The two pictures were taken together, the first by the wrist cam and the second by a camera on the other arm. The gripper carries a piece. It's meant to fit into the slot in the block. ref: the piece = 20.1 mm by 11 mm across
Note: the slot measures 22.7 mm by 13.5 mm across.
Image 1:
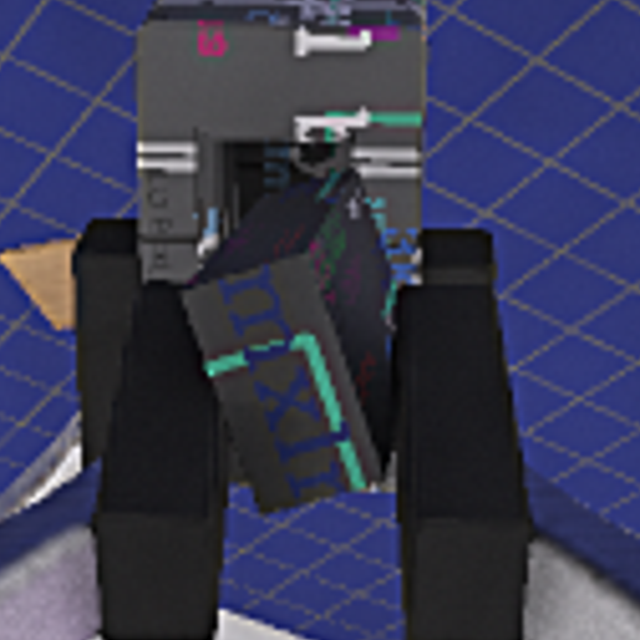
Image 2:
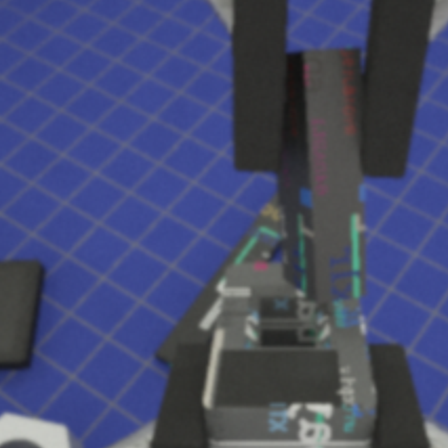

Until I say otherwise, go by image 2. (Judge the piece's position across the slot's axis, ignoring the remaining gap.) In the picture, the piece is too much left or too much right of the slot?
Too much right

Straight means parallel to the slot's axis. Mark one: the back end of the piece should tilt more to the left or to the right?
right

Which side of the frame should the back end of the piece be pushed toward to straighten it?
Right

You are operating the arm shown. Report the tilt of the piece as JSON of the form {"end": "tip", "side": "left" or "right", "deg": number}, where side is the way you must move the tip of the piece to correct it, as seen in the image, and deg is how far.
{"end": "tip", "side": "left", "deg": 4}

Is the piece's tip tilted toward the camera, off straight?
Yes.

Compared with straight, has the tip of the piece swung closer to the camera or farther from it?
closer
